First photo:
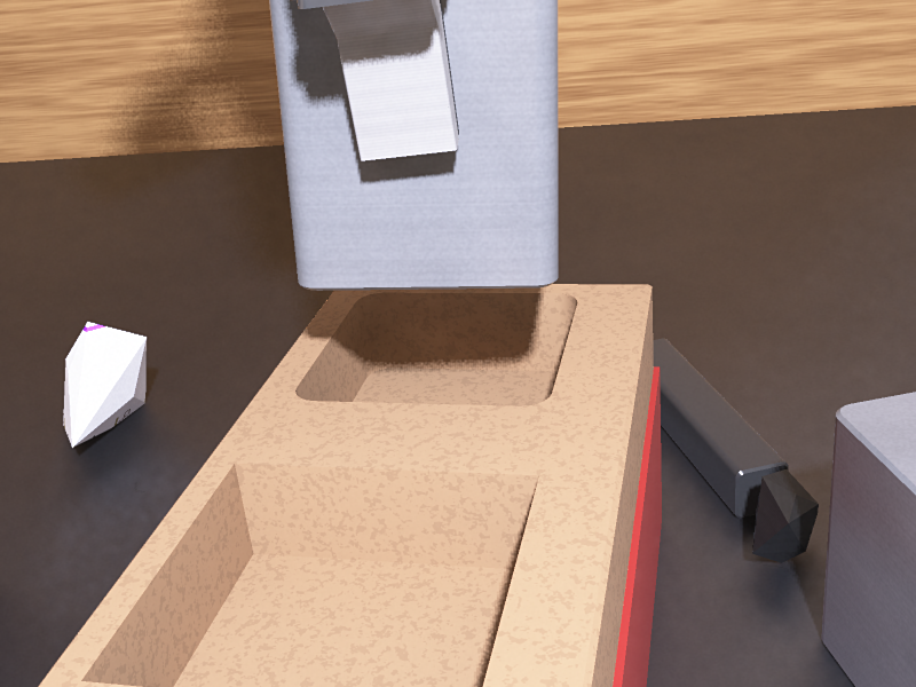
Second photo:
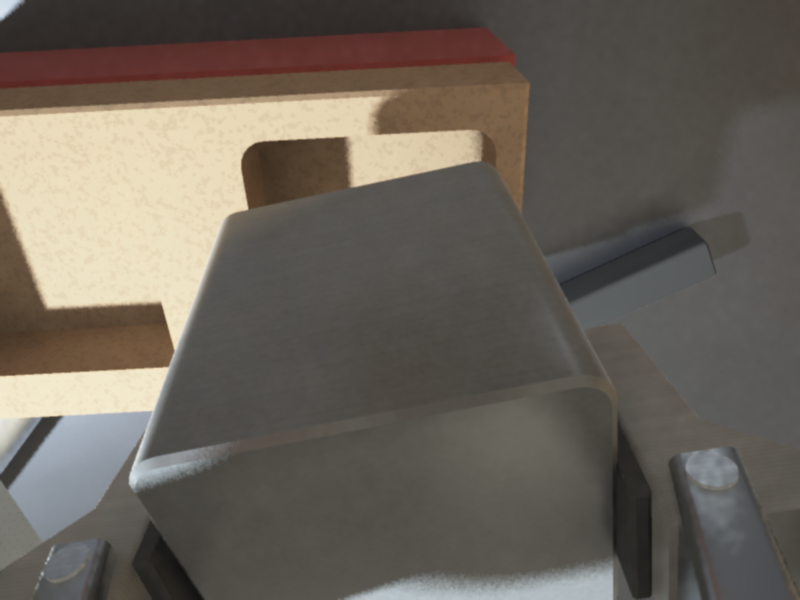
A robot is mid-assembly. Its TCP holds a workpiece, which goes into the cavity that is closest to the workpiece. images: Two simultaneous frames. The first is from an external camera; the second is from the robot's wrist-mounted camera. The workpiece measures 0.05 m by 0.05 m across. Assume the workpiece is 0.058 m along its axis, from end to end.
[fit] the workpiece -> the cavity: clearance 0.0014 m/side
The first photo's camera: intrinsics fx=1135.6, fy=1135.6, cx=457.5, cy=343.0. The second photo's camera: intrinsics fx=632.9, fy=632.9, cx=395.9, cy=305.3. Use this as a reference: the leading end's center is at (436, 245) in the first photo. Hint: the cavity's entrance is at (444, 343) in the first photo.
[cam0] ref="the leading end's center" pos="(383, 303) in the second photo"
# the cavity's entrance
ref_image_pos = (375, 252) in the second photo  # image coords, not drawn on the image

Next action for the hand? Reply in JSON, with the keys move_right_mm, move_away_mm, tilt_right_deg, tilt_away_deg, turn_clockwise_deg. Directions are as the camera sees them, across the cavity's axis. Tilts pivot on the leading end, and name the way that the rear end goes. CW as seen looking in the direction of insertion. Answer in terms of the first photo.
{"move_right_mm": -0.5, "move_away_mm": -1.5, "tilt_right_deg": -3, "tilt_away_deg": -1, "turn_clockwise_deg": 9}

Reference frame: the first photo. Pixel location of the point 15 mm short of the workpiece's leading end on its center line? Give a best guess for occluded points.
(432, 175)

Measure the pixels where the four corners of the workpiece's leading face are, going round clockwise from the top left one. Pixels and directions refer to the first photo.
(339, 211), (551, 207), (554, 287), (299, 290)

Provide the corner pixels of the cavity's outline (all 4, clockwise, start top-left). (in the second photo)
(236, 142), (497, 128), (489, 343), (274, 355)

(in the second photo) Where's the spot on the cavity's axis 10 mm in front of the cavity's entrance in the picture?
(375, 274)

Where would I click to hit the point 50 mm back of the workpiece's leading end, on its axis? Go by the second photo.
(403, 517)

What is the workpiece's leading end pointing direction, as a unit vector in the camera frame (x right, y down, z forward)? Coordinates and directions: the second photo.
[-0.07, -0.55, 0.83]

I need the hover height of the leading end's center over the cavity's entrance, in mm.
22 mm

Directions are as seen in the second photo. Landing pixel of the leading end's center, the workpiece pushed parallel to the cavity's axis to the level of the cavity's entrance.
(382, 252)

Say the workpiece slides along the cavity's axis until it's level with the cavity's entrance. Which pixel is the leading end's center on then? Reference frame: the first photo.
(446, 339)
